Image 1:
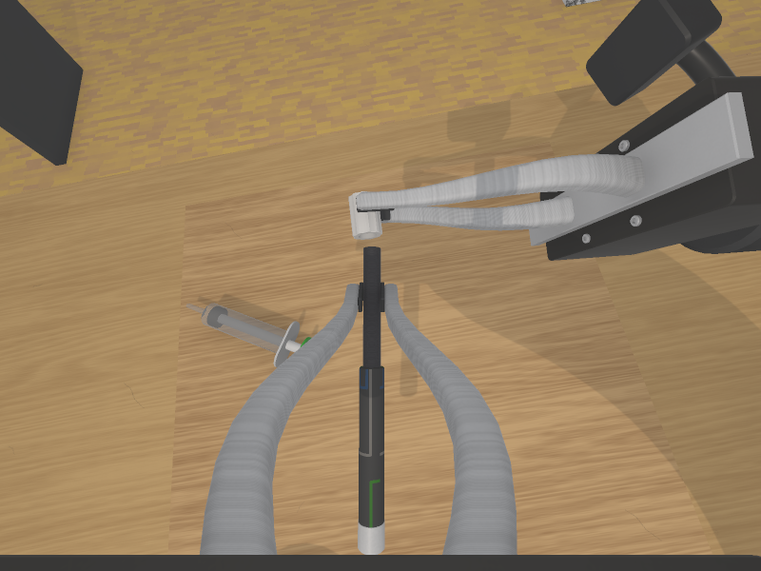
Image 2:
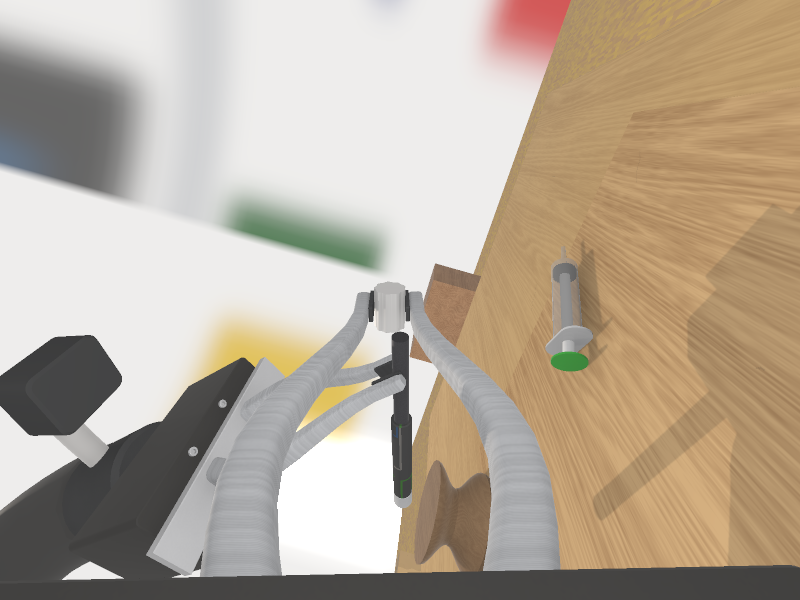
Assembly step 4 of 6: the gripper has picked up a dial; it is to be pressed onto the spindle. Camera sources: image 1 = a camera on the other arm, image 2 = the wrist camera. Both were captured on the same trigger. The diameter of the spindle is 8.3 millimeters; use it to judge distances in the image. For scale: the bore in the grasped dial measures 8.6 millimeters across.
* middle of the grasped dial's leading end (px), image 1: (367, 235)
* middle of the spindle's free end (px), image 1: (372, 248)
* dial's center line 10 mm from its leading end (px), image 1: (365, 215)
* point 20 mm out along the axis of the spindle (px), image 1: (372, 207)
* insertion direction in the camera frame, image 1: [0.00, 0.99, -0.10]
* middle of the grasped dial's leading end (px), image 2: (389, 325)
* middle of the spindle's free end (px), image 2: (400, 337)
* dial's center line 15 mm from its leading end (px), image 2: (389, 296)
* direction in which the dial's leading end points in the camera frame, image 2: [-0.01, 0.90, 0.43]
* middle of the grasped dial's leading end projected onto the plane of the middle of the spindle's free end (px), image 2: (390, 334)
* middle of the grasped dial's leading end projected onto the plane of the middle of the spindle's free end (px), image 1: (367, 246)

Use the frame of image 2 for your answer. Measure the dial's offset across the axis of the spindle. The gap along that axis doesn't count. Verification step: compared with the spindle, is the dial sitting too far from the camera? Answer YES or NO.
YES

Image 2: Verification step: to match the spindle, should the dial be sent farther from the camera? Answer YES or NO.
NO

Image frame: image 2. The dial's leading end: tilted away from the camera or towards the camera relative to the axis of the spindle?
towards

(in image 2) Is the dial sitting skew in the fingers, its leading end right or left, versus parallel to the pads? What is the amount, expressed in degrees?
left, 1.6°

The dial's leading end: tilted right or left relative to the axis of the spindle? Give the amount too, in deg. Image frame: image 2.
left, 1.7°

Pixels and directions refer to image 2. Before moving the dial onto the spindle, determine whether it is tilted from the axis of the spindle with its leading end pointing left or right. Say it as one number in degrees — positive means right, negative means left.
-1.7

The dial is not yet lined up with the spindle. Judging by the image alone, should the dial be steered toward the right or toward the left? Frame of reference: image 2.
Toward the right
